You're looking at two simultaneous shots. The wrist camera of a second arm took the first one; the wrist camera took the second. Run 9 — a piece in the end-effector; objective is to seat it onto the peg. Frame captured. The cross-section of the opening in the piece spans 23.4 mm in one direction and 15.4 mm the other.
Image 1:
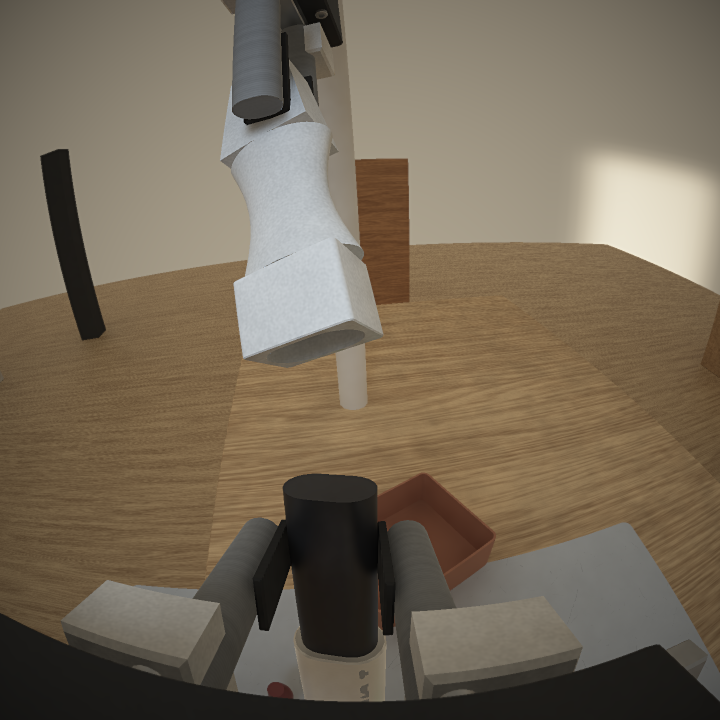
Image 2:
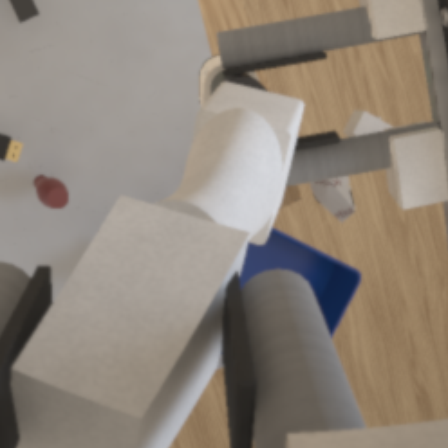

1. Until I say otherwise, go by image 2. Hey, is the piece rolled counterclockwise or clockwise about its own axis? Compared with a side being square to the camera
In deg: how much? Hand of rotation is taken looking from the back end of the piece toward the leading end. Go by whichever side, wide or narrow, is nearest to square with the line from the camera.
counterclockwise, 15 deg

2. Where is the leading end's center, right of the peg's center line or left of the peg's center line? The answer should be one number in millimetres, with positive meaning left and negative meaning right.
+0.7

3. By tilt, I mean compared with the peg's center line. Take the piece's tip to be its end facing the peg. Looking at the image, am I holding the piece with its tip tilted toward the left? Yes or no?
No

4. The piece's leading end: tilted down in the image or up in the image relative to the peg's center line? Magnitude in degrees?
up, 14 deg

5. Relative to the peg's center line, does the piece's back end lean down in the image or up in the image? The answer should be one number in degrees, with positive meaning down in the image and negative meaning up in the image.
+14

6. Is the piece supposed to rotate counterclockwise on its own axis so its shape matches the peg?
yes

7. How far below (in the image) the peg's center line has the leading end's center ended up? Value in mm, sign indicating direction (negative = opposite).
+2.2

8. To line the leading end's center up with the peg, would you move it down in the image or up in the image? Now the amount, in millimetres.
up, 2.2 mm

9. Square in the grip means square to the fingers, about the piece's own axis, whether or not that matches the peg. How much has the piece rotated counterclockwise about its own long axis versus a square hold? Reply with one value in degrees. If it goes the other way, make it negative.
-8
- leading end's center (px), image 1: [315, 347]
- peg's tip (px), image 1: [329, 487]
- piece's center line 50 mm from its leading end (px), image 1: [283, 174]
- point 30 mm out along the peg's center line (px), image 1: [324, 361]
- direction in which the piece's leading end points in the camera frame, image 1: [0.22, 0.95, -0.21]
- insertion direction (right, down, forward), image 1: [0.02, 0.99, 0.12]
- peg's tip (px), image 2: [243, 118]
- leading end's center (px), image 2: [251, 144]
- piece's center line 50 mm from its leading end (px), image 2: [186, 260]
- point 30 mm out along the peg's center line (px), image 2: [253, 133]
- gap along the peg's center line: 33.1 mm
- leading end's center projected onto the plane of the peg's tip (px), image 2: [240, 126]
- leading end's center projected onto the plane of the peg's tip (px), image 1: [321, 485]

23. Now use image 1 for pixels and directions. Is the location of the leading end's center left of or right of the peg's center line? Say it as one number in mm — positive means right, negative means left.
-1.9
